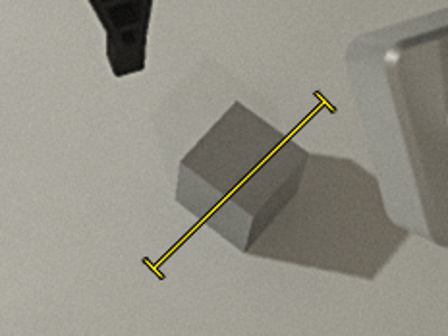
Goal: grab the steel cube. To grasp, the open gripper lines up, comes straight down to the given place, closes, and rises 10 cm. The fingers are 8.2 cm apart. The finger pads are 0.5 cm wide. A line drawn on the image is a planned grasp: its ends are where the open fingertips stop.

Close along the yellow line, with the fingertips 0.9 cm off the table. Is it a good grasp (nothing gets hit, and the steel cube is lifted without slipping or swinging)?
Yes.
